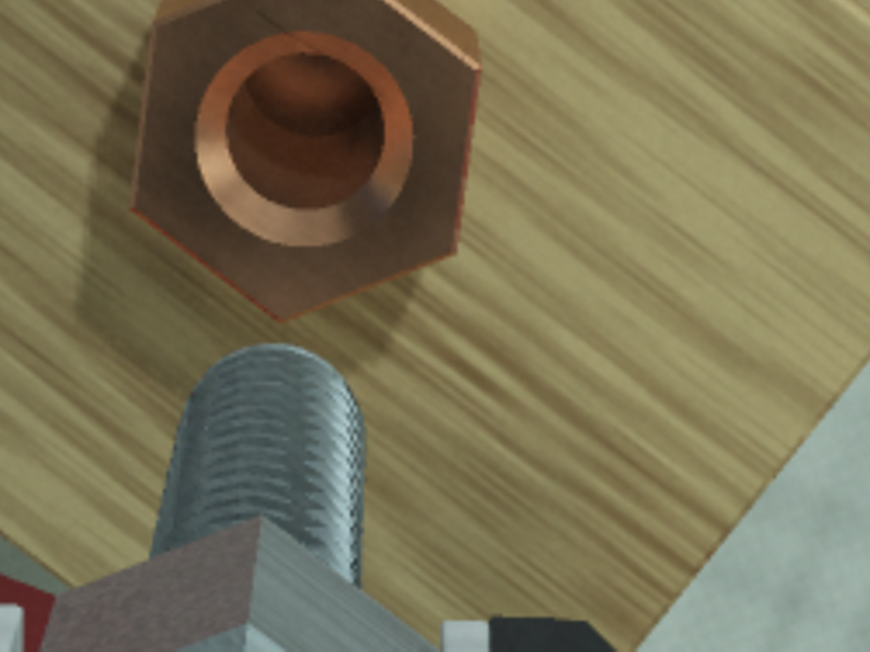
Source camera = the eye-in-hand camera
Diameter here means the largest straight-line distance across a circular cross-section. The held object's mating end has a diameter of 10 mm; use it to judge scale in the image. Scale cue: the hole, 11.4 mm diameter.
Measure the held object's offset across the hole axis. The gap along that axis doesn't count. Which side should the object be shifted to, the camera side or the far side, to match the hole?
The camera side, 3.9 mm.

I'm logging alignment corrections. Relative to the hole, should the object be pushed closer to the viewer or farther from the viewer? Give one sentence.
It should be pushed closer to the viewer.
